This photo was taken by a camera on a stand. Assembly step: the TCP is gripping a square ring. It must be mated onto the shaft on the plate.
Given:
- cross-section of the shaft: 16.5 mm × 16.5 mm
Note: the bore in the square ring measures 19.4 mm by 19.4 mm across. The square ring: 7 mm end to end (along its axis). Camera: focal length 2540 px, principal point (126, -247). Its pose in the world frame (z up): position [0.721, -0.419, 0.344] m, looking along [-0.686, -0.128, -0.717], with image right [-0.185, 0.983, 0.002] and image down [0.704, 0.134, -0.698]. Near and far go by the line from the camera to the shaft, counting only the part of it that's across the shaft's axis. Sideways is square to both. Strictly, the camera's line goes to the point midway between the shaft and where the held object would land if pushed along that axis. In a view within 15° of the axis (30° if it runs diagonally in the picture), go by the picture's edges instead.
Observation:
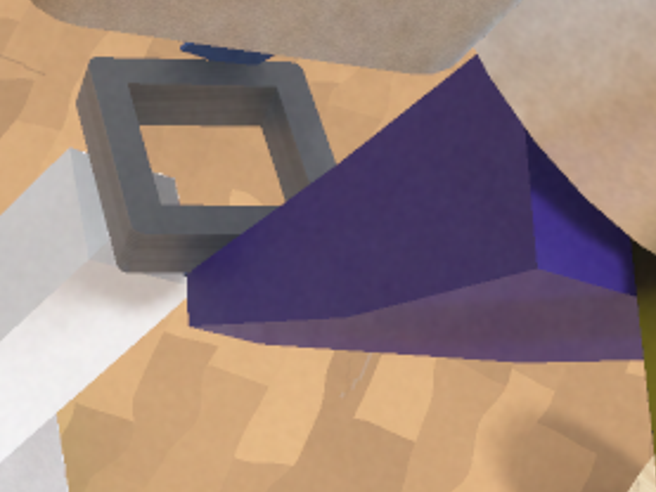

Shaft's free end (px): (142, 208)
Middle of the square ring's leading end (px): (205, 184)
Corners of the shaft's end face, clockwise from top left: (94, 155), (174, 178), (191, 262), (109, 240)
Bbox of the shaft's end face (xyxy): [94, 155, 191, 262]
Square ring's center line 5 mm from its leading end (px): (216, 156)
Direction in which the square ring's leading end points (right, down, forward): [-0.24, 0.78, 0.58]
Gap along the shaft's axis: 9 mm
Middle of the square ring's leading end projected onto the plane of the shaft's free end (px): (161, 224)
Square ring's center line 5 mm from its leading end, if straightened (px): (230, 162)
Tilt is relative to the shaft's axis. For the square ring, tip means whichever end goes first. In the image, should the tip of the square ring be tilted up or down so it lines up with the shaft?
up
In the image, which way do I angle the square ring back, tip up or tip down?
Tip up
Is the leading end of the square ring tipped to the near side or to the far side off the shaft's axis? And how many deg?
10° to the far side
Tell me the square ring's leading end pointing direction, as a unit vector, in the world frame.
[0.19, -0.20, -0.96]
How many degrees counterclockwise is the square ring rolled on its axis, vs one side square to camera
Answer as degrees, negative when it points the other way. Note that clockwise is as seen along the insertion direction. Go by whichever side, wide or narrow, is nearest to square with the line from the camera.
+28
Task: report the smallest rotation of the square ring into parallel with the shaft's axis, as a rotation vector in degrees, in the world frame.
[-21, -2, -4]
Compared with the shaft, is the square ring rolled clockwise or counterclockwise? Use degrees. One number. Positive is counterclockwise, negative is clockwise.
0
